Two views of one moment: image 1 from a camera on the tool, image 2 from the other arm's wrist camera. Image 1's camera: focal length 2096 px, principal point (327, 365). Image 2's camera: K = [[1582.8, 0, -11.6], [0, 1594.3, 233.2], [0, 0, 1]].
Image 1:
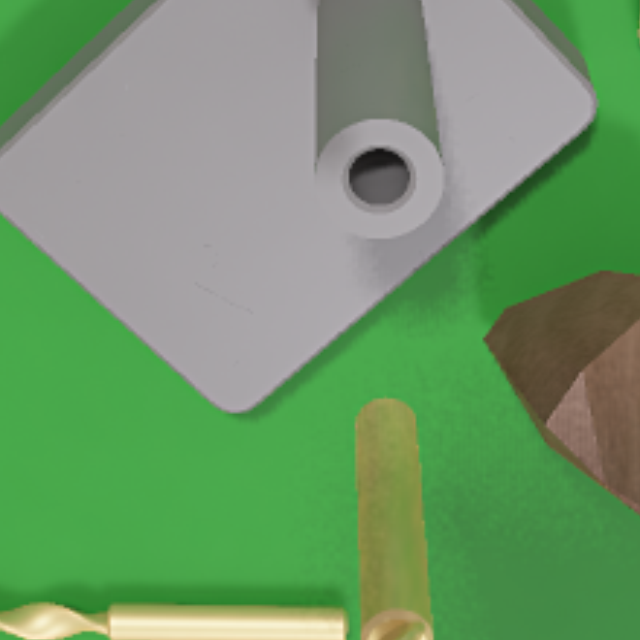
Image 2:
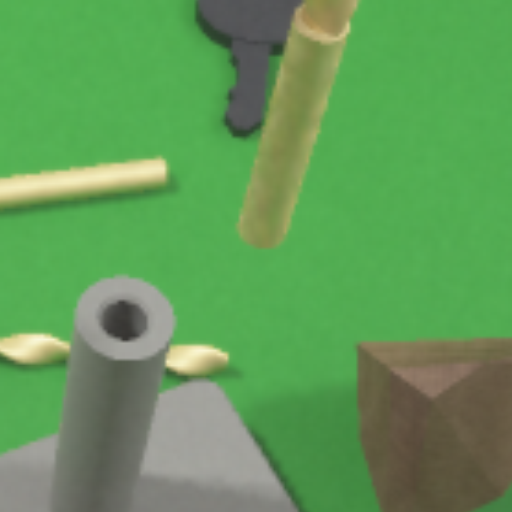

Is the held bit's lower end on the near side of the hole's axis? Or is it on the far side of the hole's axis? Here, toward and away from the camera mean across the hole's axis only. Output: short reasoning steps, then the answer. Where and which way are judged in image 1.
Image 1: leading end at (385, 421), hole at (379, 179)
Image 2: leading end at (261, 232), hole at (125, 317)
Let g be the gap along the axis, d the offset away from image 1's camera, and s the offset to the right in image 1
s ≈ -0.6 mm
In image 1 it looks 19.7 mm out along the axis: 0.39 g + 0.92 d = 19.7
In image 2 it looks 11.2 mm out along the axis: 0.56 g - 0.06 d + 0.82 s = 11.2
Solving: g = 22.2 mm, d = 12.0 mm
=> Far side
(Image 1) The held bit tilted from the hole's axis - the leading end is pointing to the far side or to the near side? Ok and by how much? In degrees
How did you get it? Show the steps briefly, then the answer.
If it were straight, the held bit would be seen about 29° from end-on
It's seen about 29° from end-on
Its tail end leans 29 - 29 = 0°
=> 0 degrees
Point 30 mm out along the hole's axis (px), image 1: (388, 333)
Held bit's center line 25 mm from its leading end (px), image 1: (394, 593)
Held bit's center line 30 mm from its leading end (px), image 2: (320, 26)
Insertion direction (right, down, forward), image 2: [-0.04, 0.60, 0.80]
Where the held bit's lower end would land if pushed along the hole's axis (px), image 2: (227, 348)
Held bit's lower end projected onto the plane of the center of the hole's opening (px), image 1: (379, 303)
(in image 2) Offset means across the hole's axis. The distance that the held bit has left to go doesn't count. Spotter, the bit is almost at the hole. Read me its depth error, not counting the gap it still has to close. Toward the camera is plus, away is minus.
+0.7 mm
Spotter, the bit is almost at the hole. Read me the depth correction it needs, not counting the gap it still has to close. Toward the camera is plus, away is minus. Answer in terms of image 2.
-0.7 mm
